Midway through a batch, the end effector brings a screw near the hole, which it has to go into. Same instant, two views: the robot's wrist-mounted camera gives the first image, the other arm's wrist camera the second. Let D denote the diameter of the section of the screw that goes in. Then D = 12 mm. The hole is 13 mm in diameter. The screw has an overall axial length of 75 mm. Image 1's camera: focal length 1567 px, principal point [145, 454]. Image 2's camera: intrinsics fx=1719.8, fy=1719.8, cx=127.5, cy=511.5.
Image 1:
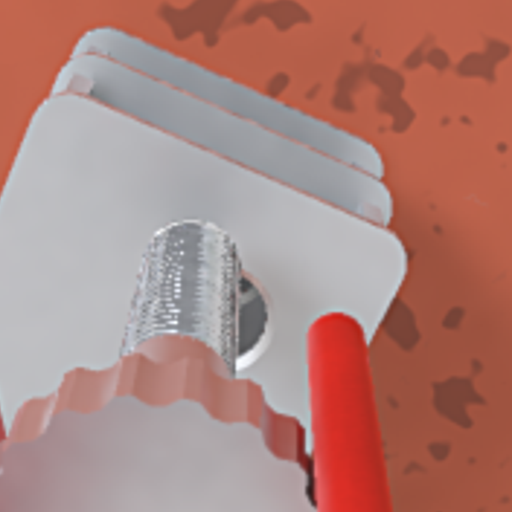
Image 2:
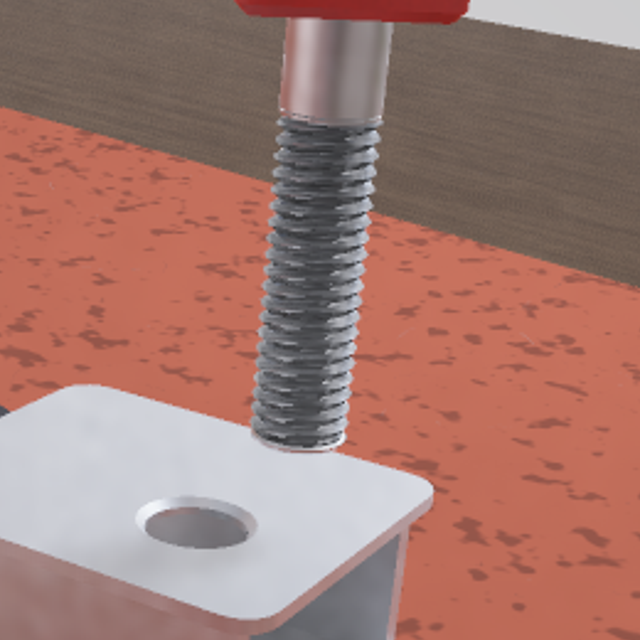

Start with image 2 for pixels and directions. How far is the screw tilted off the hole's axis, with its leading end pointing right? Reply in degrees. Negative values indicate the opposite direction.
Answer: 0

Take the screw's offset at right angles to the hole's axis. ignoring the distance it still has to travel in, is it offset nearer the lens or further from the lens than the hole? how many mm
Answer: further from the lens, 2.0 mm

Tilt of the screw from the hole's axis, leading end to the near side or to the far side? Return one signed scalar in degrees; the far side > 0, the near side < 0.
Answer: 0

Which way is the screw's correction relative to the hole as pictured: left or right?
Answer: Left

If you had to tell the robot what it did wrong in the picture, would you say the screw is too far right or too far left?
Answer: I'd say it's too far right.
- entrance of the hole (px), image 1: [216, 319]
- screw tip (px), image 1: [191, 264]
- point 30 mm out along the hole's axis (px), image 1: [208, 409]
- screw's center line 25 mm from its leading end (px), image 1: [181, 337]
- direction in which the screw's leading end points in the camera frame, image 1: [0.07, -0.42, 0.90]
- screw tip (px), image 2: [297, 437]
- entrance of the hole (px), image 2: [196, 521]
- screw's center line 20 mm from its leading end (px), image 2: [313, 279]
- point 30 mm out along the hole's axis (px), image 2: [214, 290]
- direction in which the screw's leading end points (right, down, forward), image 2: [-0.05, 0.91, 0.42]
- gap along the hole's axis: 11.6 mm
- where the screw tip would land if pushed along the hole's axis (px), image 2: [288, 523]
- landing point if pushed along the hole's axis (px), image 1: [196, 236]
